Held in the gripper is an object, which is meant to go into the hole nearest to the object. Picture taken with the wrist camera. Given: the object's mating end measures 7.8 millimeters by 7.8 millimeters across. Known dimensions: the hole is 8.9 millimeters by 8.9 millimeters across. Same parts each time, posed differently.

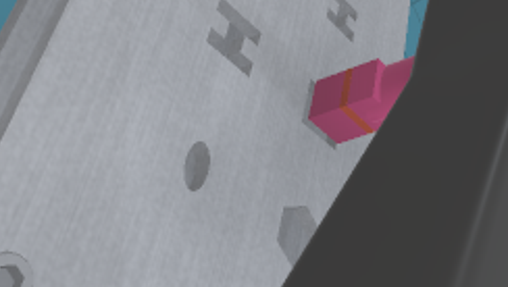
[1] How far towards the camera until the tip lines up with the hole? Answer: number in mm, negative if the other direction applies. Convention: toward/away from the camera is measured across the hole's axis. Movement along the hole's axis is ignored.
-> 0
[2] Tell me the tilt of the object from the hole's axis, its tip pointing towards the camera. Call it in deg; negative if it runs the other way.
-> 0
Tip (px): (325, 112)

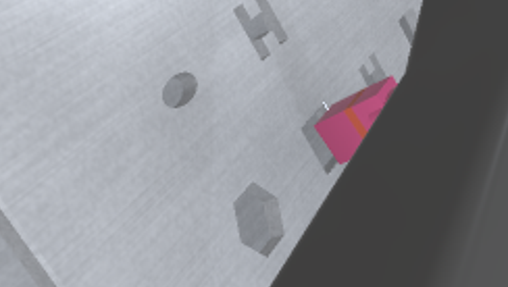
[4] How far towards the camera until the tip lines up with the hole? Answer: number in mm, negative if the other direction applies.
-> 0
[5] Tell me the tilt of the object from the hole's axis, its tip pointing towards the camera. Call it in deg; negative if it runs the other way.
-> 1
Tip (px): (334, 134)

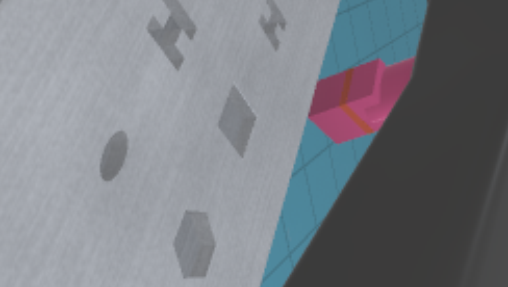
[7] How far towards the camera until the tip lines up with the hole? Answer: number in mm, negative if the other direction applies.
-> 5
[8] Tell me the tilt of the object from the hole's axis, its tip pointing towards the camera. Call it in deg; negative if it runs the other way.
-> -10
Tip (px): (325, 113)

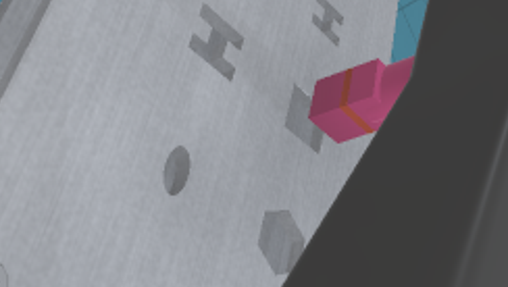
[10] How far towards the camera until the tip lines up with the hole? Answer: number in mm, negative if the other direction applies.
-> 0
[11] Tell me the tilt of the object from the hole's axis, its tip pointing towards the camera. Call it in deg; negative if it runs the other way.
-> 0
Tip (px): (325, 112)

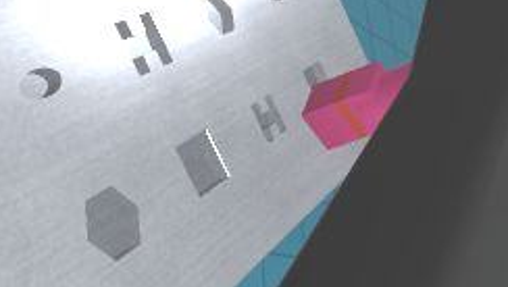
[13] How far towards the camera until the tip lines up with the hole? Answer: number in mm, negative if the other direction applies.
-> 3
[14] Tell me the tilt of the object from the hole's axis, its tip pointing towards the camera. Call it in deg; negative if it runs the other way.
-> 0
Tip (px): (319, 118)

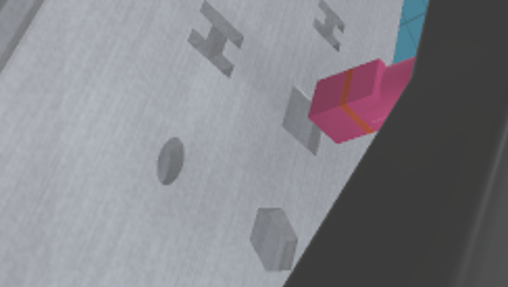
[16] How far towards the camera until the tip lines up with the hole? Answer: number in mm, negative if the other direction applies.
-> 0
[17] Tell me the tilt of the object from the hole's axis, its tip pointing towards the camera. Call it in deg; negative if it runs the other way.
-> 0
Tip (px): (325, 113)

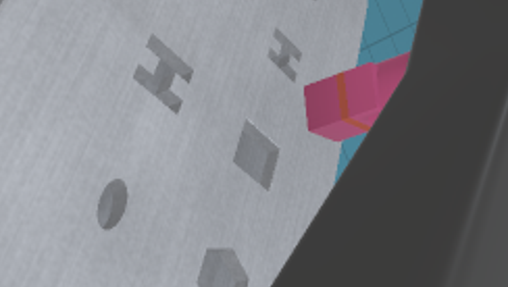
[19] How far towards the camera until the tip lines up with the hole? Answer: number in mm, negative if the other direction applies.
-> 3
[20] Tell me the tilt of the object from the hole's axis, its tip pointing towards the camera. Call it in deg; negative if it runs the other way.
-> 2
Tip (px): (319, 115)

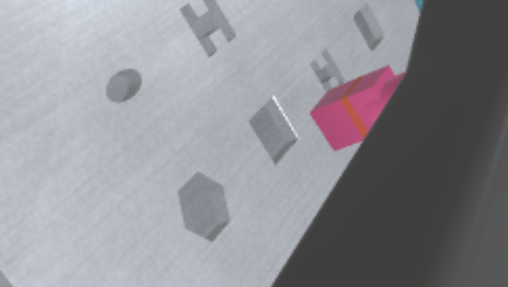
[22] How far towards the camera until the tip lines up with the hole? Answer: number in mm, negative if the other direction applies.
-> -2
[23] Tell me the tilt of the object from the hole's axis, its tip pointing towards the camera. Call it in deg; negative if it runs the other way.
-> 0
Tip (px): (330, 120)
